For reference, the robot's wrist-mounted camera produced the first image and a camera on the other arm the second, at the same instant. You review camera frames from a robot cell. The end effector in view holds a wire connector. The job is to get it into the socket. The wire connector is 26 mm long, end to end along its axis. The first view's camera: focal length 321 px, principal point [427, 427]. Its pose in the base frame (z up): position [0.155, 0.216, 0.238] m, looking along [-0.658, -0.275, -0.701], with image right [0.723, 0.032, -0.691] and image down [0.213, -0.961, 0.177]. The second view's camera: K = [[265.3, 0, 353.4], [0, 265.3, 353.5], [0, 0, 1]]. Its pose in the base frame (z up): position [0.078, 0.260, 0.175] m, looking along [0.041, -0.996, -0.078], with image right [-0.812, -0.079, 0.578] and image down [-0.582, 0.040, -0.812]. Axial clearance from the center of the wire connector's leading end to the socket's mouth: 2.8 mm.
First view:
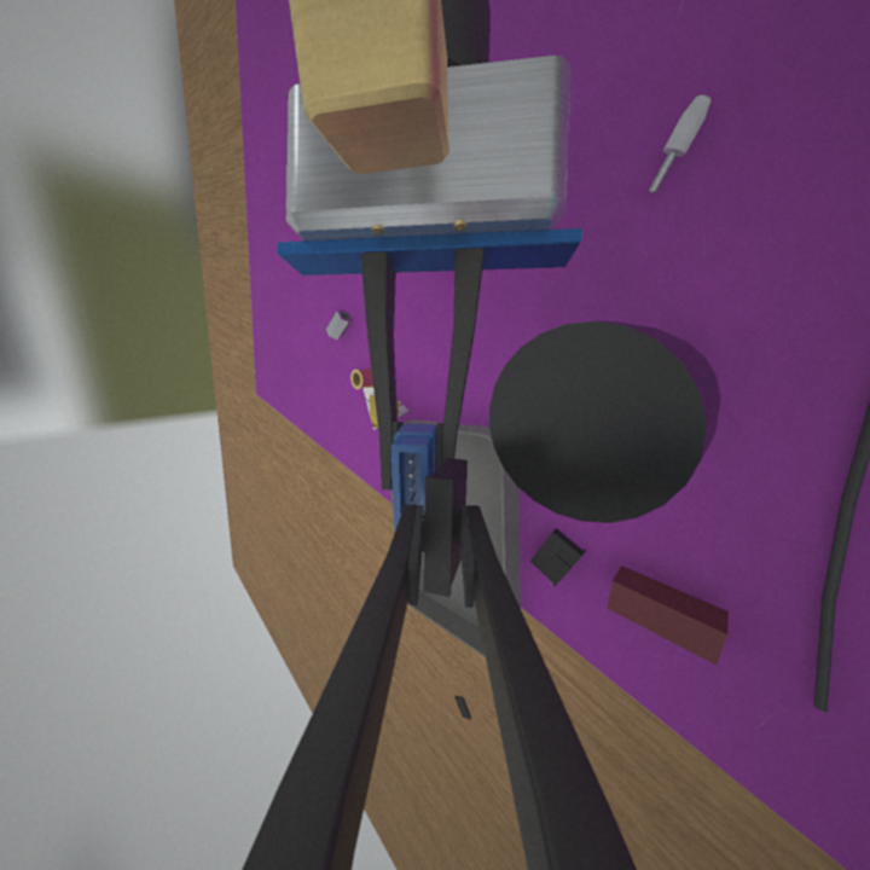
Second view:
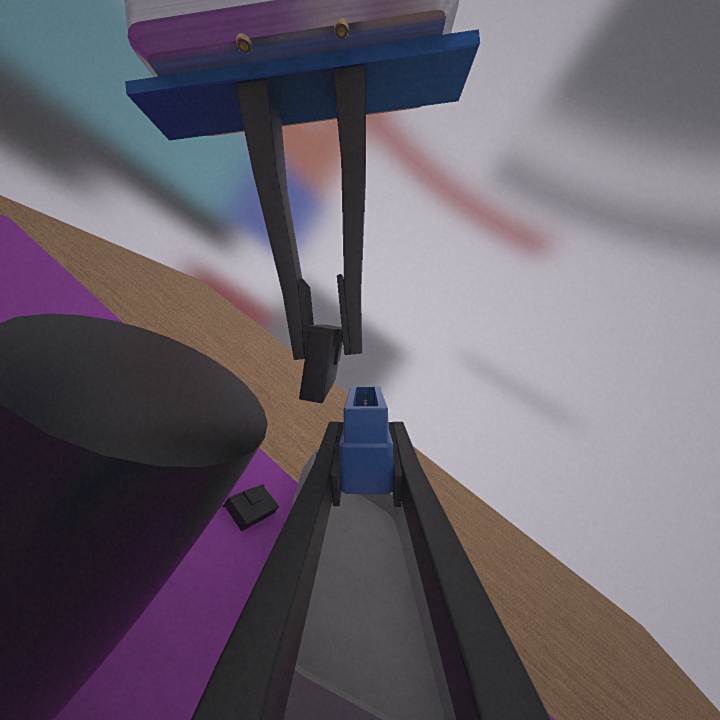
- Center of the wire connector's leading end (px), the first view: [455, 505]
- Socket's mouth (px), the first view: [410, 497]
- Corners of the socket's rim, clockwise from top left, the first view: [398, 451], [420, 452], [421, 539], [401, 538]
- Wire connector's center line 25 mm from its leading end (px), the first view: [438, 537]
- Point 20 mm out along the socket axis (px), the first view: [400, 524]
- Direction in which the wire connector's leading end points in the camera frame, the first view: [0.31, -0.19, 0.93]
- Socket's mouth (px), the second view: [365, 395]
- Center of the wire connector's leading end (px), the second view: [320, 388]
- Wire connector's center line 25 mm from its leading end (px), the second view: [329, 328]
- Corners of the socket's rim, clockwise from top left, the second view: [356, 387], [374, 387], [378, 406], [352, 406]
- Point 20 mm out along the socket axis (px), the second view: [364, 345]
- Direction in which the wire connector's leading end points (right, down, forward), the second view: [-0.17, 0.98, 0.12]
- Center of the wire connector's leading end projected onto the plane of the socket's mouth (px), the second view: [320, 394]
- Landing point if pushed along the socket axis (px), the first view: [456, 502]

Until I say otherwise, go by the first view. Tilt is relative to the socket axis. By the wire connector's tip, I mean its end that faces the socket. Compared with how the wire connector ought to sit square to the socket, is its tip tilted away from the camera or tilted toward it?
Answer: Away from the camera

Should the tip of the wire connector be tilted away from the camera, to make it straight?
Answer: No

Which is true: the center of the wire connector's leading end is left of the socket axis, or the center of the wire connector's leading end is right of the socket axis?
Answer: Right

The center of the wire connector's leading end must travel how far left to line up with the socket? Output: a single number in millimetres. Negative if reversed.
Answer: 19
